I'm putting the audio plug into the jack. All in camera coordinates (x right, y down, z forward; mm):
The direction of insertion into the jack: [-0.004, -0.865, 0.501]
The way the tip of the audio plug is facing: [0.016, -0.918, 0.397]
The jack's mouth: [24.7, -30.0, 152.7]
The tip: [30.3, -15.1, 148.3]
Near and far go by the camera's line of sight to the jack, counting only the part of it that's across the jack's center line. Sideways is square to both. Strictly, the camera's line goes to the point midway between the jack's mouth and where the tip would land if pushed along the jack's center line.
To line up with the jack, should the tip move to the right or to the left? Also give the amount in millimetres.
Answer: Left, 4.6 mm

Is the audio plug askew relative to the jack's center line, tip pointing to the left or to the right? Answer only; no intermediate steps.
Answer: Right

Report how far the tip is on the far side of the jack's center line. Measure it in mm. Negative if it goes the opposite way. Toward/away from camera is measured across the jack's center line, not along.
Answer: 4.8

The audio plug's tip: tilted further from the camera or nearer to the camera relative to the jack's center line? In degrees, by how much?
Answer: Nearer, 6°
